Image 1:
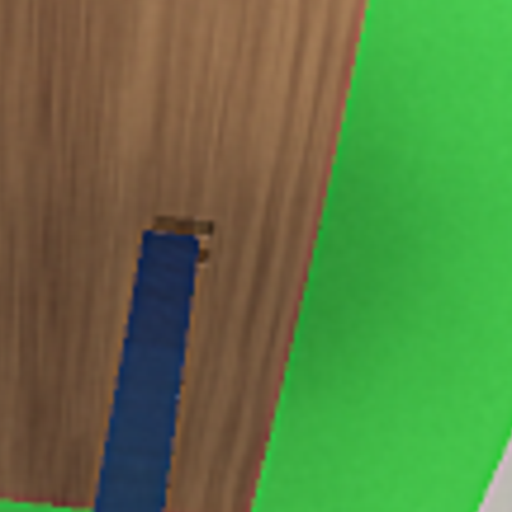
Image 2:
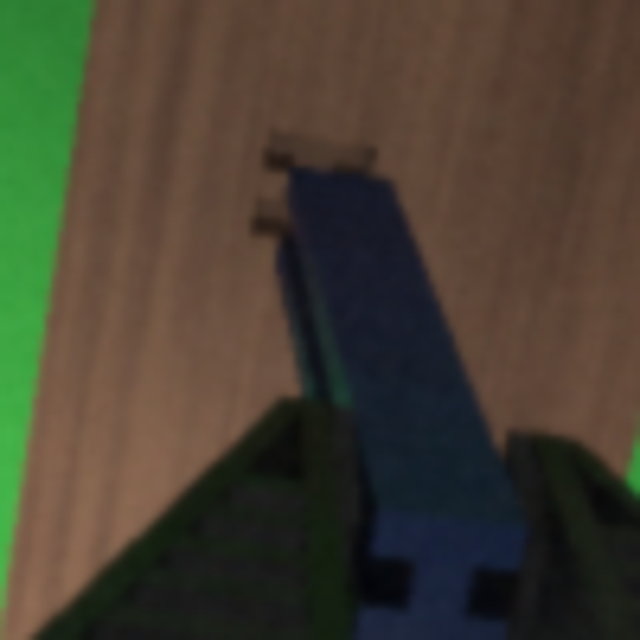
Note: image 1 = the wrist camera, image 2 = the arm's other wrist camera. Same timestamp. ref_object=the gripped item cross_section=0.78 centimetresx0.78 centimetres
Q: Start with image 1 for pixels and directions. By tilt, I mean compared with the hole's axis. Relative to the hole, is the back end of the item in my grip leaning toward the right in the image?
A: No
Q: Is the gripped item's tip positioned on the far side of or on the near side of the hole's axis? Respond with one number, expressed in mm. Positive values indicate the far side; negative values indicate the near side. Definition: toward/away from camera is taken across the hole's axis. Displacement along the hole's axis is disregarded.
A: -0.9
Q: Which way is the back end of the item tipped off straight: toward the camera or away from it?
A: The back end is tipped away from the camera.
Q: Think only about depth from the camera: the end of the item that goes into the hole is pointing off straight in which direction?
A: Toward the camera
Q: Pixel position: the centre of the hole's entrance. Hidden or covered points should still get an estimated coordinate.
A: [182, 241]
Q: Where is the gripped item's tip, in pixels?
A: [170, 253]
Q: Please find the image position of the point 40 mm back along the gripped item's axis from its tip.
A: [134, 481]
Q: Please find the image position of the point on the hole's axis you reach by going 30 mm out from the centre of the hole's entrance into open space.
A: [170, 394]
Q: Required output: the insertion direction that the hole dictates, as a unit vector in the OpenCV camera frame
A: [0.09, -0.67, 0.74]
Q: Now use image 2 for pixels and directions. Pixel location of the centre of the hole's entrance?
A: [312, 191]
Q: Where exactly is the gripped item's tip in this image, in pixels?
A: [332, 220]
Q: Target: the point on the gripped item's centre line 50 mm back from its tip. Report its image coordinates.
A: [404, 463]
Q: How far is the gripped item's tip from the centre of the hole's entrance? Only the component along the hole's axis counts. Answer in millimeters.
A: 3.9 mm
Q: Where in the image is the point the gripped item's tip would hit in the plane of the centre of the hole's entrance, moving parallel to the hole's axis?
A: [331, 204]
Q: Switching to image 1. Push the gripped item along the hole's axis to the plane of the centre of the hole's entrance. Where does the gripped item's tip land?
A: [171, 235]
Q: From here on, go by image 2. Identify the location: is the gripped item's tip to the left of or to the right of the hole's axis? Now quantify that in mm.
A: Right, 1.3 mm
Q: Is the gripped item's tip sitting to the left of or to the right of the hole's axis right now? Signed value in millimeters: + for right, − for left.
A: 1.3
